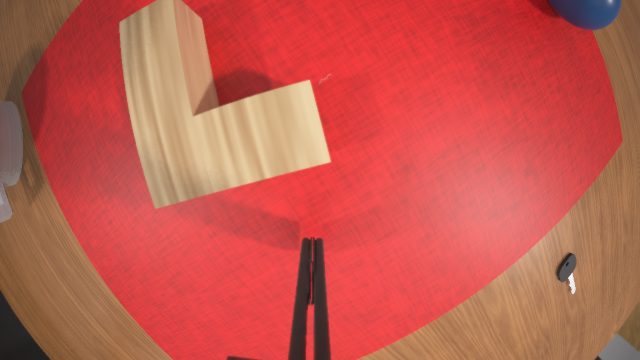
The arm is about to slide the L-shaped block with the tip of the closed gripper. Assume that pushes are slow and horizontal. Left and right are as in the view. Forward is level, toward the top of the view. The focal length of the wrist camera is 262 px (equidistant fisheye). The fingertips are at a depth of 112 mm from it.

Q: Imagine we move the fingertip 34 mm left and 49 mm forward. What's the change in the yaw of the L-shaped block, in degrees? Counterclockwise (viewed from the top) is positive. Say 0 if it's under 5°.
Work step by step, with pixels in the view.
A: The push goes from (312, 252) to (228, 140).
In the view, it goes mostly up.
The center of mass is at (203, 110). Projected to the push's height, it's at (208, 111).
The push's line passes through the center of mass.
Pushing up, through the center of mass, slides it with almost no turn.
Answer: 0
